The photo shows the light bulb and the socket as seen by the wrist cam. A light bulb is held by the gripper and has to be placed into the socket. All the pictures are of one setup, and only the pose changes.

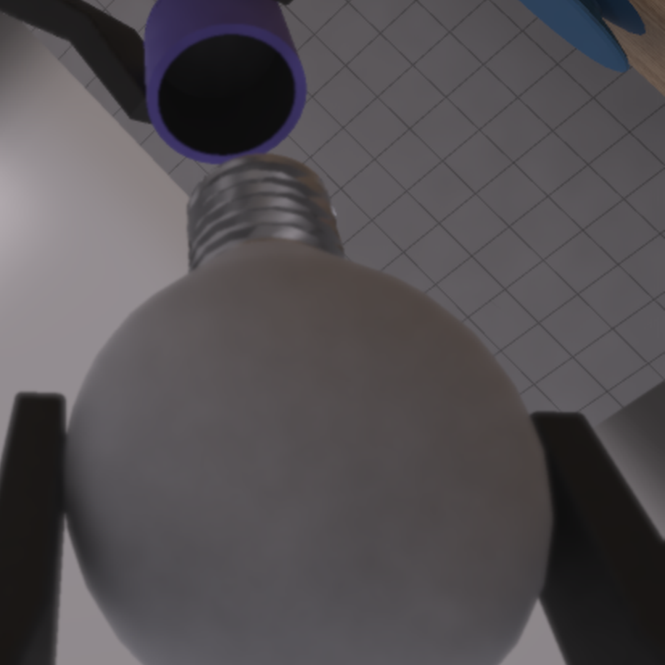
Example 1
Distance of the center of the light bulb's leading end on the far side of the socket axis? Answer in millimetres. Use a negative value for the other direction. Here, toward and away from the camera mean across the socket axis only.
+11.1
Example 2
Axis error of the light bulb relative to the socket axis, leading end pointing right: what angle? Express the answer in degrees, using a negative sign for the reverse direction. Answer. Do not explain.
+3

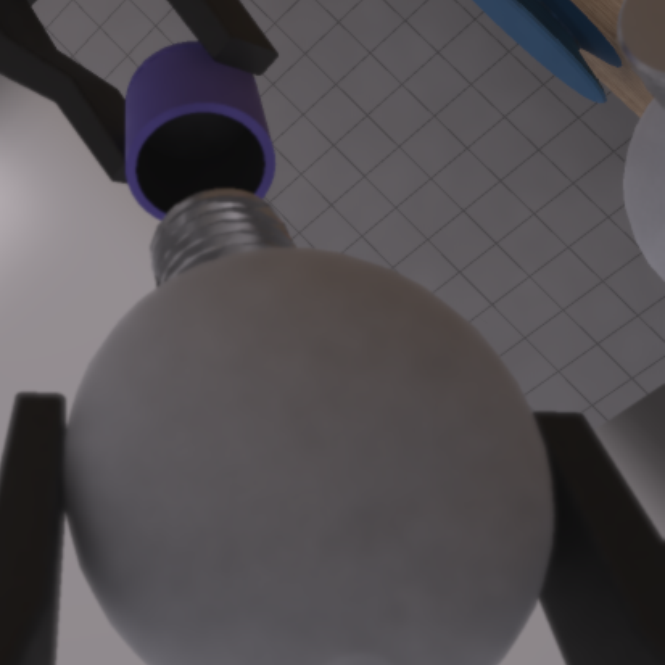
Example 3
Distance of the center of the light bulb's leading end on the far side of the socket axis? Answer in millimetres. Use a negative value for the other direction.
+1.3
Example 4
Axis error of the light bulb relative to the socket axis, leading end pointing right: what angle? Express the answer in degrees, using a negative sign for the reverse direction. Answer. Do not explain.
-5

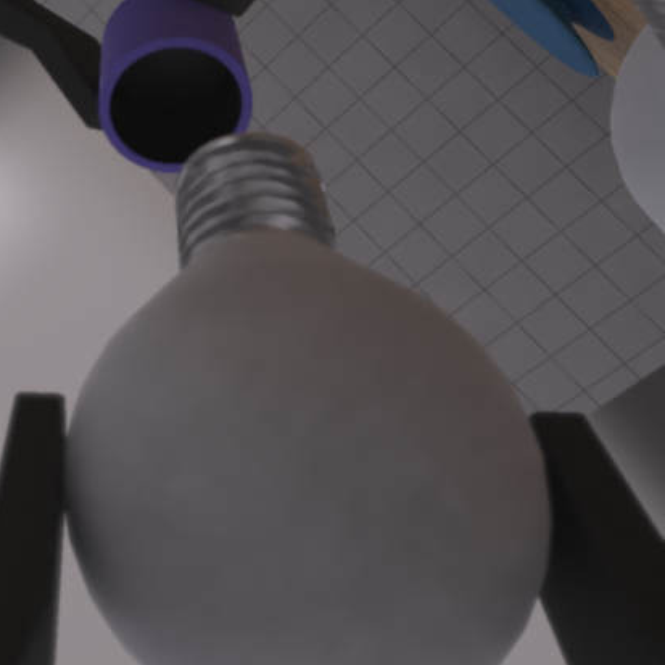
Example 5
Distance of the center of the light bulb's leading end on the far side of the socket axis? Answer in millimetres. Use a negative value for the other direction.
+3.1
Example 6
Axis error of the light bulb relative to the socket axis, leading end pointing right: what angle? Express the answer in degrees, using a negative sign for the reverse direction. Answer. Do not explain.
+2

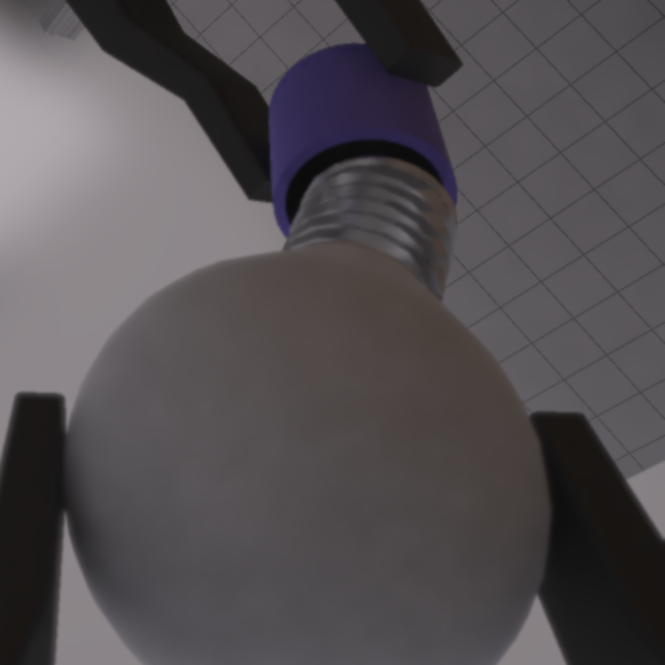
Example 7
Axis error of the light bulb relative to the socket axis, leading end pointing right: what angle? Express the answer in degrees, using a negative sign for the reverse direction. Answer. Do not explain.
+16

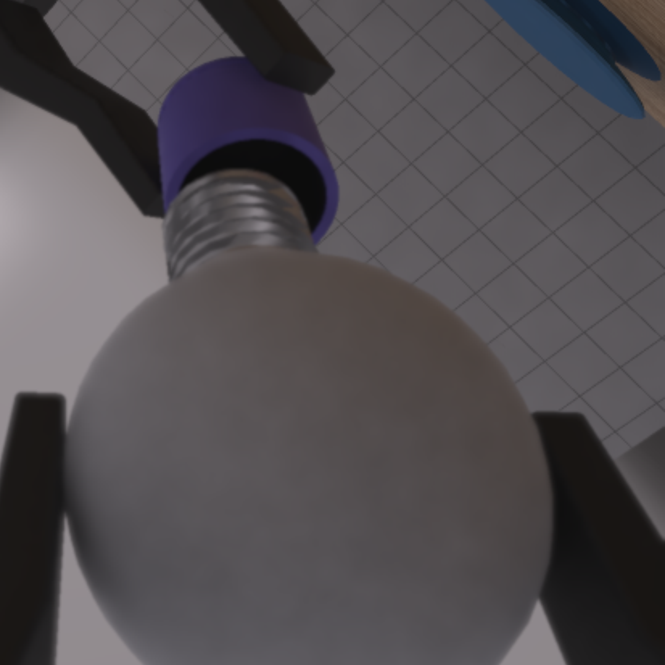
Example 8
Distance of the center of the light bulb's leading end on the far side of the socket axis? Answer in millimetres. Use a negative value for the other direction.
+3.7
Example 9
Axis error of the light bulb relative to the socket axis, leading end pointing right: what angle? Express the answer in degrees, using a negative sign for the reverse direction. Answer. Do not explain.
-1
